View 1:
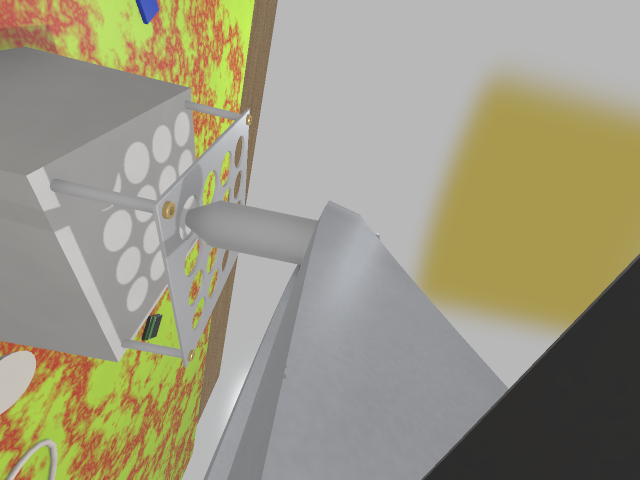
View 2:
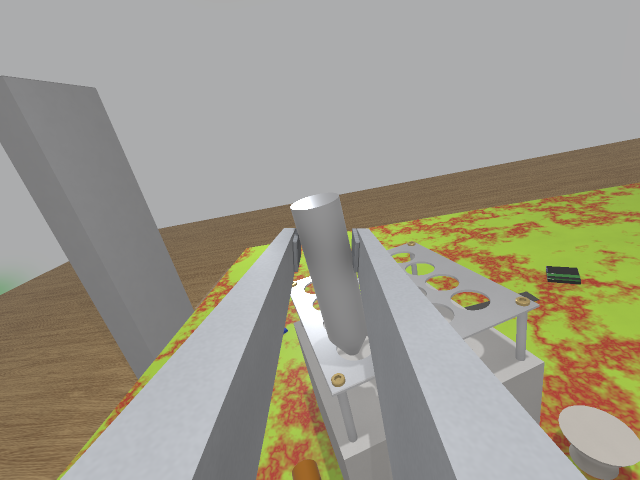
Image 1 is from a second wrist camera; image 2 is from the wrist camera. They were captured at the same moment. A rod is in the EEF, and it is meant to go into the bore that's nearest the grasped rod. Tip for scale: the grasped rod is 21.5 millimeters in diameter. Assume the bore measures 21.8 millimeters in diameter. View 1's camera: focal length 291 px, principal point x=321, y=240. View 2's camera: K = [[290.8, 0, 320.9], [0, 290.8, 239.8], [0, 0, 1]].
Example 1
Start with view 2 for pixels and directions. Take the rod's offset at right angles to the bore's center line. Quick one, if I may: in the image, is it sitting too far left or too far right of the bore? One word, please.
left

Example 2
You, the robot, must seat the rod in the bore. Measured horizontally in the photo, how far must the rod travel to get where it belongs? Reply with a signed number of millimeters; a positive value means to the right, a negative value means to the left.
+2 mm
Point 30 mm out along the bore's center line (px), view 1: x=253, y=231
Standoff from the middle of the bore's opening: 0.1 cm
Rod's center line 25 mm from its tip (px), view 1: x=244, y=229
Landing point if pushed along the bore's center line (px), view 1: x=186, y=217
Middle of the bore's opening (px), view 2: x=355, y=345
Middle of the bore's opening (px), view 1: x=190, y=217

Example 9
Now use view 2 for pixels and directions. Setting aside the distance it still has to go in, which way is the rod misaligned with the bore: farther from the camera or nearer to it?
Nearer

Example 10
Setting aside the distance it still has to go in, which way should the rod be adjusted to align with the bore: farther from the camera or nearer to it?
Farther

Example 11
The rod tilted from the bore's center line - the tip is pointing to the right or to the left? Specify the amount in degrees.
2 degrees right

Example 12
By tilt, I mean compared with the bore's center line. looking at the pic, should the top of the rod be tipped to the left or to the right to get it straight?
right
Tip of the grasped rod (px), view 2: x=352, y=349
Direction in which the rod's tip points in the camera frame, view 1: [-0.98, -0.20, -0.03]
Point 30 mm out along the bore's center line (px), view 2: x=346, y=300

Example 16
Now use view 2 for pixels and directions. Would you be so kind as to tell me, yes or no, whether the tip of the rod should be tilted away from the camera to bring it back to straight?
No
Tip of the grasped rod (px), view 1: x=189, y=217
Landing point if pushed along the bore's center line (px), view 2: x=353, y=351
